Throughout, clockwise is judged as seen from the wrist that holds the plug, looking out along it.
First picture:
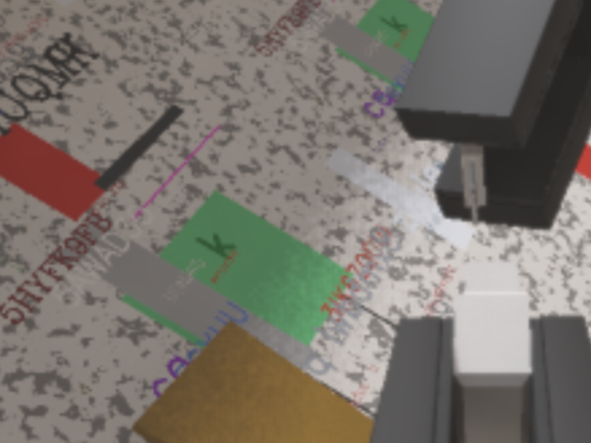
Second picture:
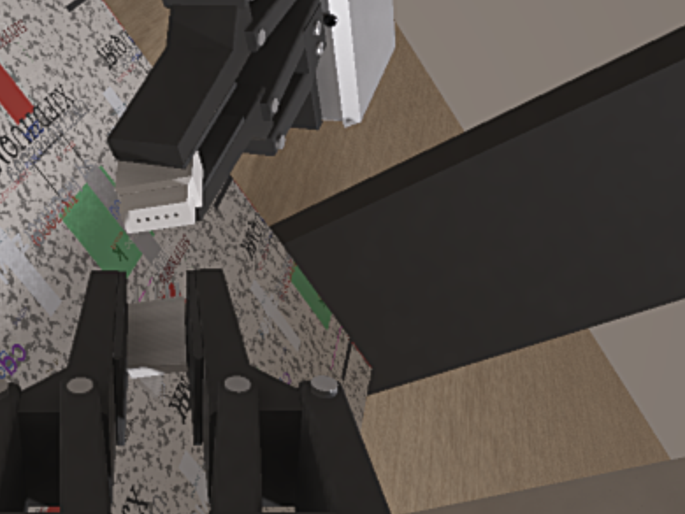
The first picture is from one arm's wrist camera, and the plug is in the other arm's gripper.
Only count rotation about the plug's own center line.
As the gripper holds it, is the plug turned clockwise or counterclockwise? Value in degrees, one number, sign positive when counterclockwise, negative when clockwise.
+12
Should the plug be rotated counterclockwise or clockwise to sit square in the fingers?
clockwise
